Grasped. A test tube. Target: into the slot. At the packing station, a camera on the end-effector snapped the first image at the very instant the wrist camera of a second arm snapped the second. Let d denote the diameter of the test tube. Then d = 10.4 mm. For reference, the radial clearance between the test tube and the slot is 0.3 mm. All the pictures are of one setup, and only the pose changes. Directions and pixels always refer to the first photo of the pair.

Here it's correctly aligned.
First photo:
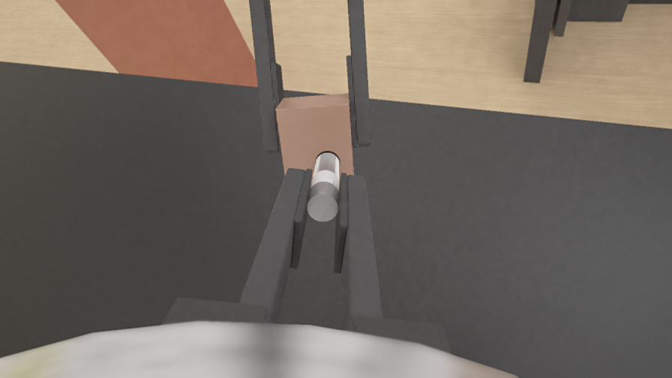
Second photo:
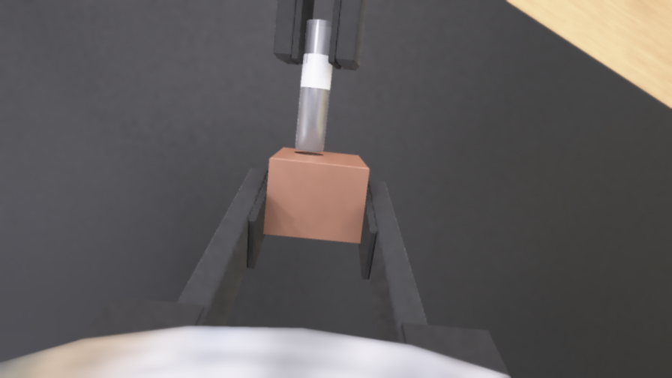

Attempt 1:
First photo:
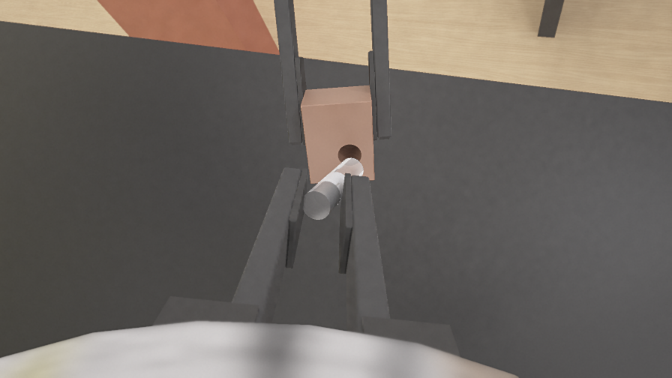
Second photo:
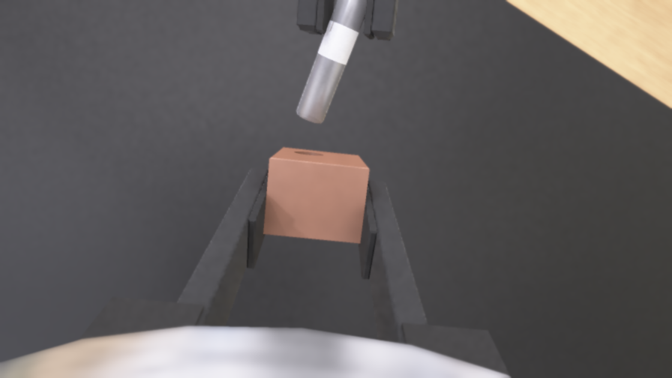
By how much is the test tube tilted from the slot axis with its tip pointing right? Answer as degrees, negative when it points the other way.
16.4
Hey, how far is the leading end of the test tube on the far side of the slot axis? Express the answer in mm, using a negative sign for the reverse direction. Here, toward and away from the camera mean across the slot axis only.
0.6
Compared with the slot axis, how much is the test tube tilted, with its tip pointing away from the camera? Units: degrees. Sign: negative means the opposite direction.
10.2
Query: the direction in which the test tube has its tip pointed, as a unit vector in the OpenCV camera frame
[0.31, -0.32, 0.89]

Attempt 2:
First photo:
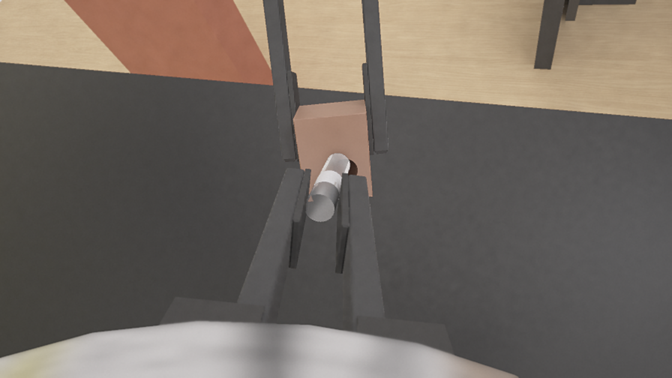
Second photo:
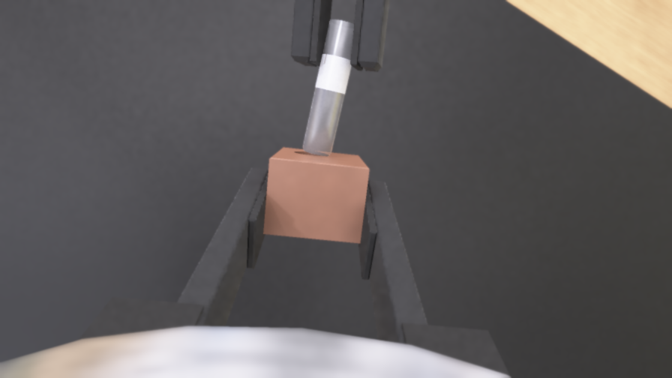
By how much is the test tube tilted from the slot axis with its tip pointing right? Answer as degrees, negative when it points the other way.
6.9
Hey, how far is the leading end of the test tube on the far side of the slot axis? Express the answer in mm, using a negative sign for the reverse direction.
-3.4
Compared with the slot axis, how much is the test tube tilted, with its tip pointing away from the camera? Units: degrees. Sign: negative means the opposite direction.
1.1
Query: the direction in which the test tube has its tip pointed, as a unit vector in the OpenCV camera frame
[0.15, -0.39, 0.91]

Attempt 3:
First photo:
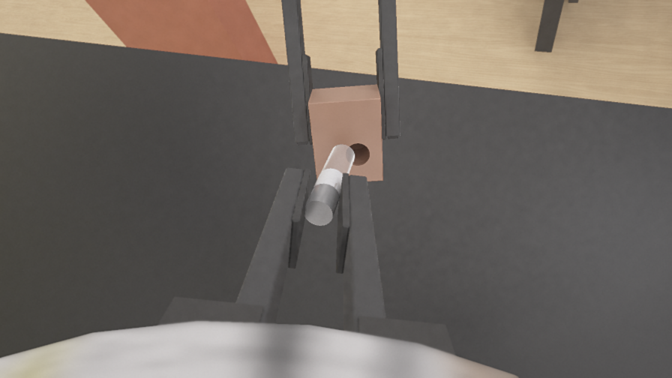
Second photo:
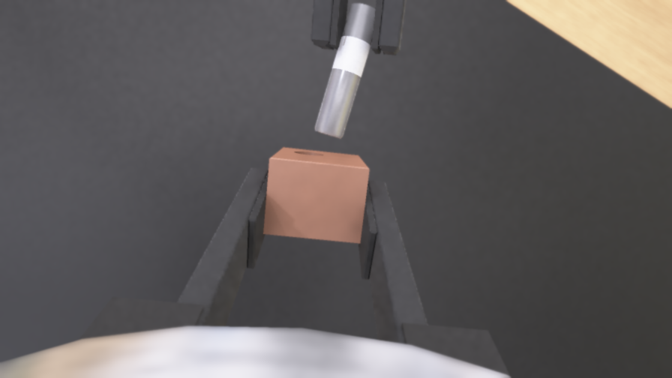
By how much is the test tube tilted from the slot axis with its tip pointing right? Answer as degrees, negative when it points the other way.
10.6
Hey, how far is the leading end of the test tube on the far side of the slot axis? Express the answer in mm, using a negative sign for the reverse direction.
-3.6
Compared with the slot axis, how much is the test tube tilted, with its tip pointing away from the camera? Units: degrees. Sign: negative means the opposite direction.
-4.3
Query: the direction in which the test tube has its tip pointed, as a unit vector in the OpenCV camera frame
[0.21, -0.52, 0.83]
